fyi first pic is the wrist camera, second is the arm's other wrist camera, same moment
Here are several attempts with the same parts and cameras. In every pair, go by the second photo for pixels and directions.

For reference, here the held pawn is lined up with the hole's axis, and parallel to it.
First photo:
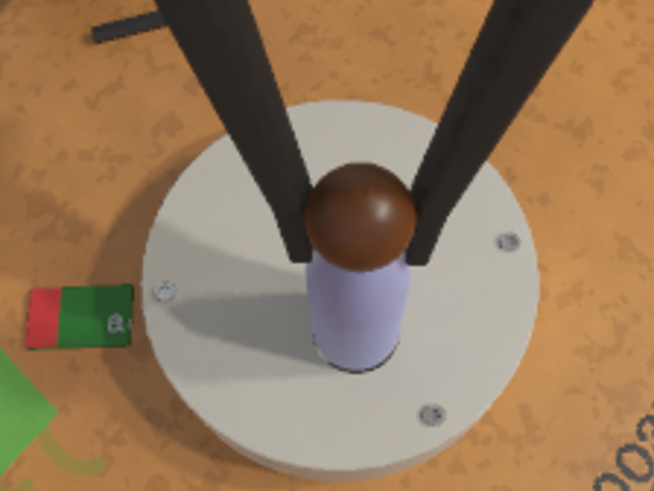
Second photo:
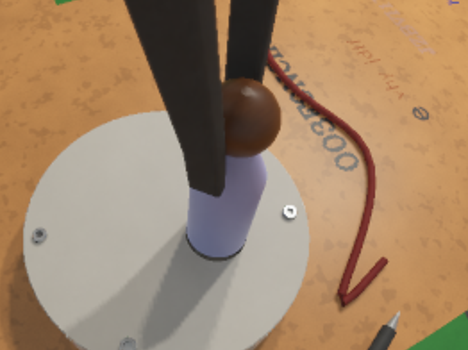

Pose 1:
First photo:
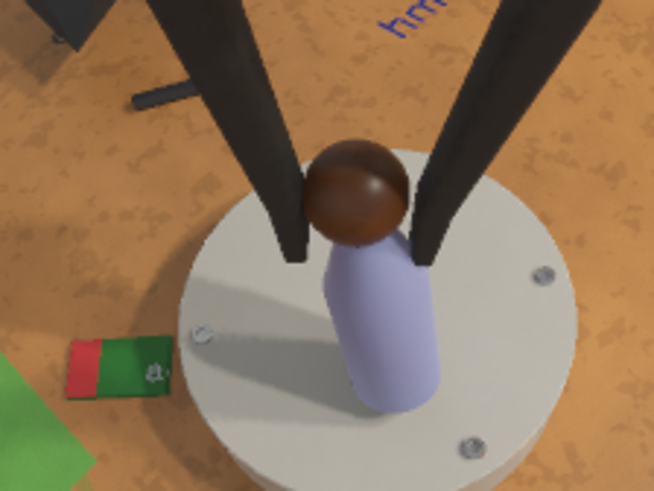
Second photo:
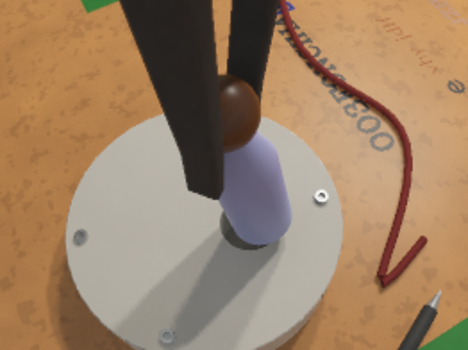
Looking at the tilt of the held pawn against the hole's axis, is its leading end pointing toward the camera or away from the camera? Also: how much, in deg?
2 degrees away
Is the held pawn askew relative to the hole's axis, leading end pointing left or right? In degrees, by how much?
10 degrees right
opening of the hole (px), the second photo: (249, 222)
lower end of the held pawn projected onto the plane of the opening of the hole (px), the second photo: (261, 223)
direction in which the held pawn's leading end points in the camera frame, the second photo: [0.25, 0.36, 0.90]
